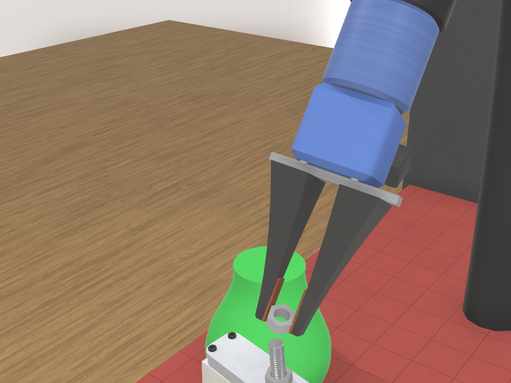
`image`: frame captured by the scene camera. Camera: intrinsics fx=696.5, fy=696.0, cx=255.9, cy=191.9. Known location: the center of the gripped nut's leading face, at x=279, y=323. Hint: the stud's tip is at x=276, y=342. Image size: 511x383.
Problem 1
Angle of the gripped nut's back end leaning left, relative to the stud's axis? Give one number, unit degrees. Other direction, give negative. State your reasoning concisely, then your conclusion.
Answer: Leading end at x=279, y=323
10 mm back along its center line: x=282, y=313
If it were straight, that would be at x=278, y=310
The difference has a component of 3.2 px right
At about 1.61 px/mm, that's 3.2 / 1.61 = 2.0 mm
Its back end leans asin(2.0 / 10) = 12° that way, so its leading end points left
Answer: -12
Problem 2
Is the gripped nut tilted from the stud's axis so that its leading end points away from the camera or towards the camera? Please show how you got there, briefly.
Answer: Leading end at x=279, y=323
10 mm back along its center line: x=282, y=313
If it were straight, that would be at x=278, y=310
The difference has a component of 2.2 px towards the camera
At about 1.03 px/mm, that's 2.2 / 1.03 = 2.1 mm
Its back end leans asin(2.1 / 10) = 12° that way, so its leading end points away from the camera
Answer: Away
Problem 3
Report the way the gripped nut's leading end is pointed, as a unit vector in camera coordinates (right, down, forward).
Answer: [-0.13, 0.74, 0.66]
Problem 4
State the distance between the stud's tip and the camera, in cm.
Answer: 45.3 cm
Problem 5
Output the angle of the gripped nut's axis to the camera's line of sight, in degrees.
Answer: 39°
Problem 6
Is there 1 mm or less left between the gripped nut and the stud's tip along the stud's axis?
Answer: No
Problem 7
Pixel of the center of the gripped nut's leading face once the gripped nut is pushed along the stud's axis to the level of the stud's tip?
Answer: x=281, y=340
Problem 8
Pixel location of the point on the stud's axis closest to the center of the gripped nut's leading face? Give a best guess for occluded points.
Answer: x=274, y=325
